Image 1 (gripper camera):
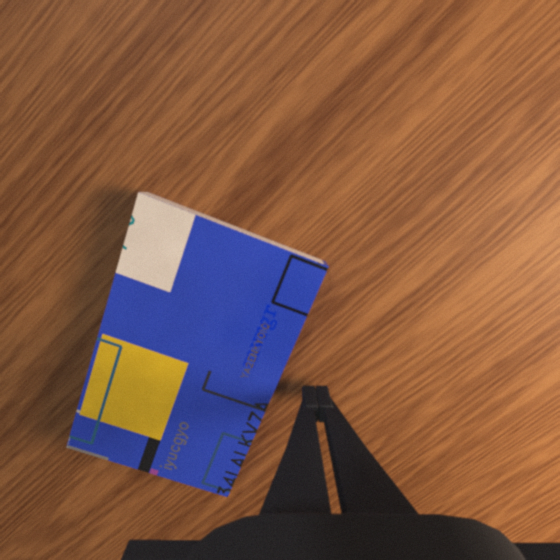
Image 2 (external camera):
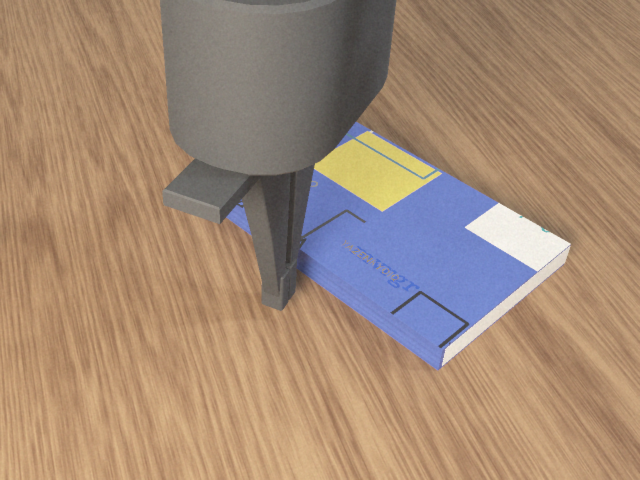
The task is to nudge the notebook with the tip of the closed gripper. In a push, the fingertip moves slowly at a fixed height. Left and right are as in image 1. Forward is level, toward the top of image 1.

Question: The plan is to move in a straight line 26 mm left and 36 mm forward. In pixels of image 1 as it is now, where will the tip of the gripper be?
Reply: (261, 326)

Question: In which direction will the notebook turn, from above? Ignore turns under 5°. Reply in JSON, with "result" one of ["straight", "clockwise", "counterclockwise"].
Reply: {"result": "counterclockwise"}

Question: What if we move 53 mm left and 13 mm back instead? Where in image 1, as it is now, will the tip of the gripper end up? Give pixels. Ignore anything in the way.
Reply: (210, 415)

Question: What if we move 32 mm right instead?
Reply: (376, 392)

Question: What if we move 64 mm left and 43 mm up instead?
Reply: (159, 456)

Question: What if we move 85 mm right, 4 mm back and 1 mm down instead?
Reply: (480, 397)
